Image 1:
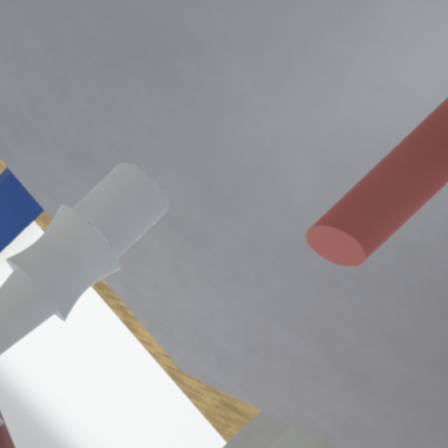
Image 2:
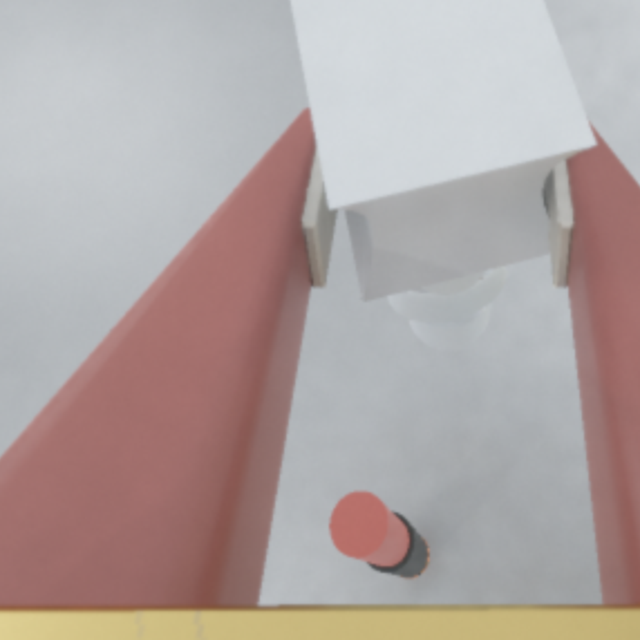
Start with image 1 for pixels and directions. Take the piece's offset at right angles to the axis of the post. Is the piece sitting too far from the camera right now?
Yes
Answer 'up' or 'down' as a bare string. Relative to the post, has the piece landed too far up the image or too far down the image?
up
